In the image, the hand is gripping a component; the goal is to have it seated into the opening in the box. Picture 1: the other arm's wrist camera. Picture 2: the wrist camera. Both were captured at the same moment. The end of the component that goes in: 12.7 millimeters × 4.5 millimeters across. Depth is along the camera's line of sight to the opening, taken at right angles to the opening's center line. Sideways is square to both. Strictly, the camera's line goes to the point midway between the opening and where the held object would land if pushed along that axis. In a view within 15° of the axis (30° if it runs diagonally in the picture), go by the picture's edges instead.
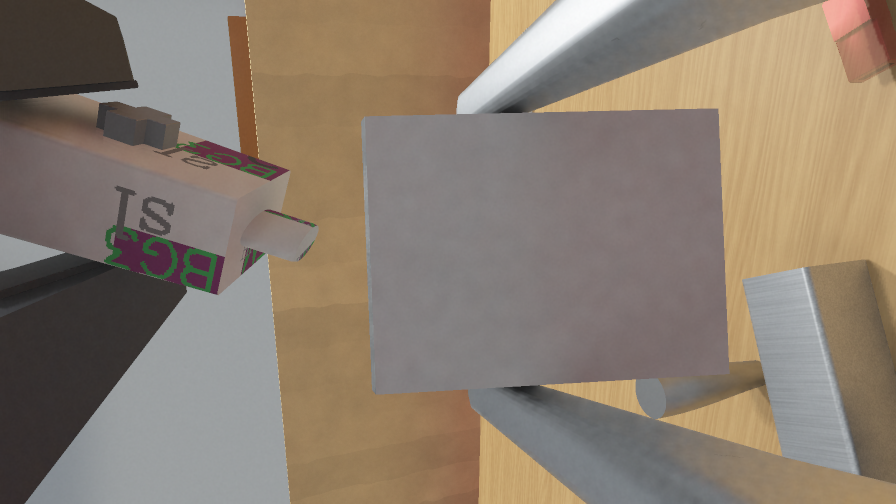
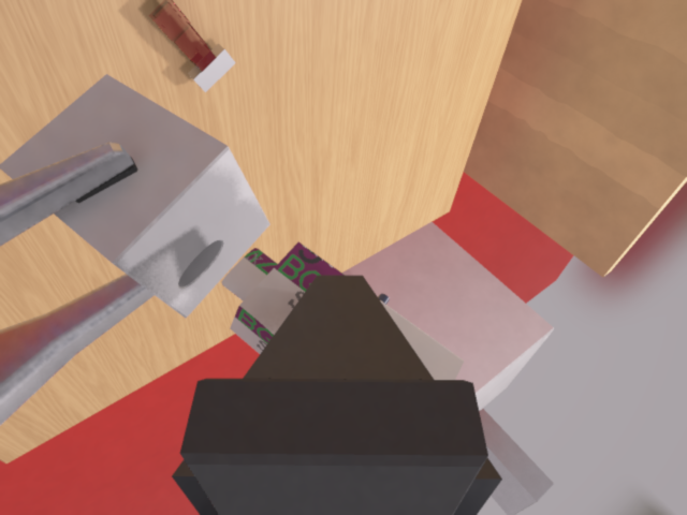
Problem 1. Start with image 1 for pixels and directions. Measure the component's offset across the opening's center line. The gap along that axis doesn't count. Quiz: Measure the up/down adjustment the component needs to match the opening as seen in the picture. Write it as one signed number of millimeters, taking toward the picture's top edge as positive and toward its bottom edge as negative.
+2.9 mm
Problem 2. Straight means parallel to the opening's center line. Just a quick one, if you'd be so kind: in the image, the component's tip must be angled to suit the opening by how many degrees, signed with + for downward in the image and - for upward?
-20°
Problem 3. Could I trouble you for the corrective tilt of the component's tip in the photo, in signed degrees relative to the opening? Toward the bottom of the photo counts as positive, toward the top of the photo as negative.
-20°
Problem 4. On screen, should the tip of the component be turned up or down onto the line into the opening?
up
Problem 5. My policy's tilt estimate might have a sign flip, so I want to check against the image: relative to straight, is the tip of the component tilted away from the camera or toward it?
The tip is tilted toward the camera.
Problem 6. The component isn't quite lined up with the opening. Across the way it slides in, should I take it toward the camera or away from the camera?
toward
